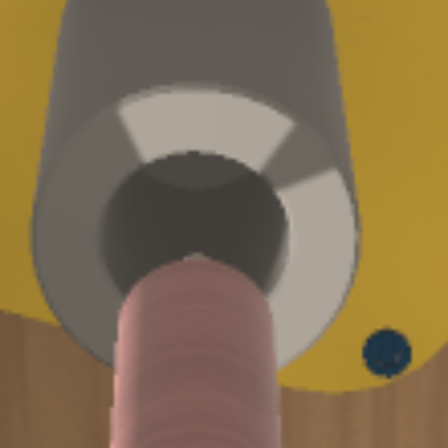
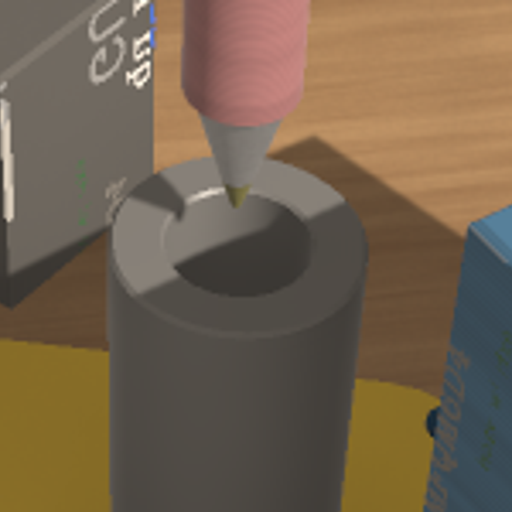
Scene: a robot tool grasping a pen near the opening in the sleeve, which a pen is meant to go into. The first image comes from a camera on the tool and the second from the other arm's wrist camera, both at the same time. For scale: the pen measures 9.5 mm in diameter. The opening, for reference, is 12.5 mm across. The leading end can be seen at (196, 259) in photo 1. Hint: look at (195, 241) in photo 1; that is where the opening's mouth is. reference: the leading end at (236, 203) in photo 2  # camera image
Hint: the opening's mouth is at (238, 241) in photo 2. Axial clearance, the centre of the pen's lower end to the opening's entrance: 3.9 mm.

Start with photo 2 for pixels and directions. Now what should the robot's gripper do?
It's lined up and straight, so guide it straight in.
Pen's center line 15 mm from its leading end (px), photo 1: (196, 355)
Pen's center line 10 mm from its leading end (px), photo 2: (241, 101)
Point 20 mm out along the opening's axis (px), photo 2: (249, 34)
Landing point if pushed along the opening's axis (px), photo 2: (234, 241)
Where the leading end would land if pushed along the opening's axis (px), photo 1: (196, 236)
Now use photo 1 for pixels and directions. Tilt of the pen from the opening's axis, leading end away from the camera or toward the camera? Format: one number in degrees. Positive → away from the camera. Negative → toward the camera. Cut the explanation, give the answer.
0
